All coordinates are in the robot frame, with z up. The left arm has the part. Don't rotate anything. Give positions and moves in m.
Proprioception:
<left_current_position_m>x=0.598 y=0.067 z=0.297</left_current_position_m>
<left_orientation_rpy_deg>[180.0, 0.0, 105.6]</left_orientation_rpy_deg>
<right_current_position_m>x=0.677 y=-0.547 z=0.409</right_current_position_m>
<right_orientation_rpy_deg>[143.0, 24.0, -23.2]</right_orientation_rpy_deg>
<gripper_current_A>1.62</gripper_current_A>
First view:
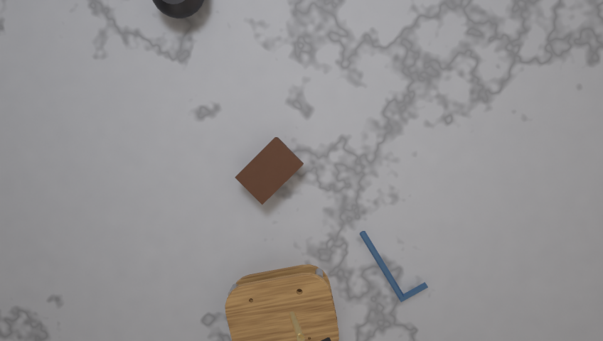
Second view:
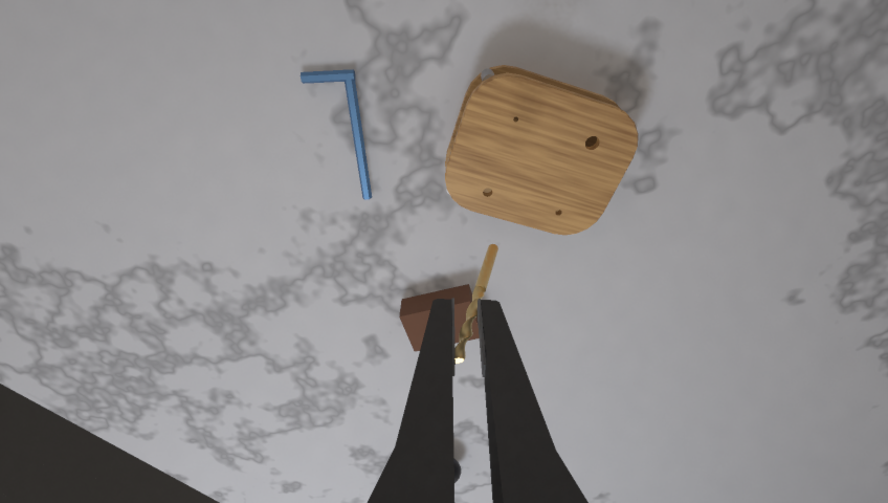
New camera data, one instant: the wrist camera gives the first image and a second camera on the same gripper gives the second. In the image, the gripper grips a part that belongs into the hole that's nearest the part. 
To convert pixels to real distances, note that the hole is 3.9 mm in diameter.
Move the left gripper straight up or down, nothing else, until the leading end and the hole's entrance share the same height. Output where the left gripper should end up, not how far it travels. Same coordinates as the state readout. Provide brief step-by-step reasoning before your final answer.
Now at x=0.598 y=0.067 z=0.297
Move by x=0.000 y=0.000 z=-0.034
x: 0.598 + 0.000 = 0.598
y: 0.067 + 0.000 = 0.067
z: 0.297 - 0.034 = 0.263
Answer: x=0.598 y=0.067 z=0.263
